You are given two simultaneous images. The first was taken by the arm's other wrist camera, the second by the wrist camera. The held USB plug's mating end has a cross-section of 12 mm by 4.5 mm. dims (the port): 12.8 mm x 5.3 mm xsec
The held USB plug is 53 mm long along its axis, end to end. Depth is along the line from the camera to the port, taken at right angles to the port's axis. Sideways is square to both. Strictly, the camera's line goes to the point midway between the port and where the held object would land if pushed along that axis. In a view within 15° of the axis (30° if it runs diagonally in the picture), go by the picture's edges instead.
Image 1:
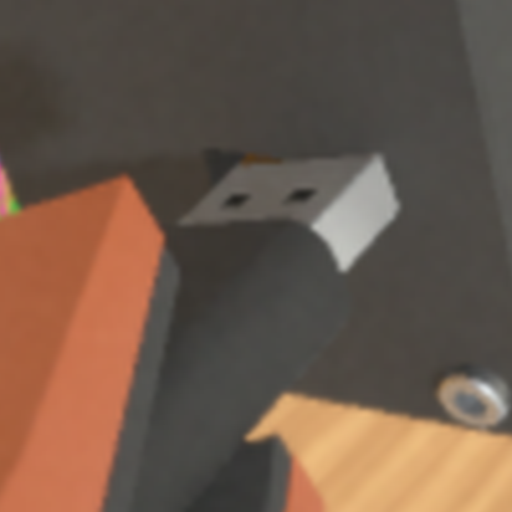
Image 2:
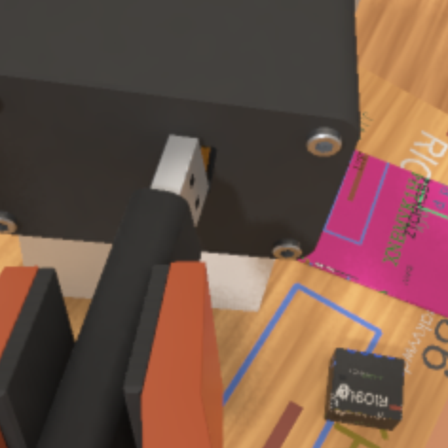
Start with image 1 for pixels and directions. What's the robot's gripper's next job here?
Tilt the held USB plug's back end 7 deg to the right and 9 deg further from the camera, pivoting on its tip. Roll it 13 deg clockwise, as seen from its back end. Move the held USB plug 2 mm to the left and 3 mm further from the camera. Then push it straight in.
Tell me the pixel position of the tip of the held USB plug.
[318, 187]
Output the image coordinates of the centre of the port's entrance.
[287, 186]
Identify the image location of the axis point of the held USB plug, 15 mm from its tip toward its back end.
[209, 300]
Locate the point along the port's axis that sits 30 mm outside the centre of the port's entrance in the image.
[71, 503]
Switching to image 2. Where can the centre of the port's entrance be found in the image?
[196, 169]
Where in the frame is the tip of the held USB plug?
[190, 161]
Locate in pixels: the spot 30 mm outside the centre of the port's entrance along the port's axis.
[184, 342]
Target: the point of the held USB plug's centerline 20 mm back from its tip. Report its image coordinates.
[153, 269]
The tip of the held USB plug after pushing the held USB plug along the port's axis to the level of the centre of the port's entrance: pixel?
[190, 157]
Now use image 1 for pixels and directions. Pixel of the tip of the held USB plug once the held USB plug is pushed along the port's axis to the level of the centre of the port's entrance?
[323, 179]
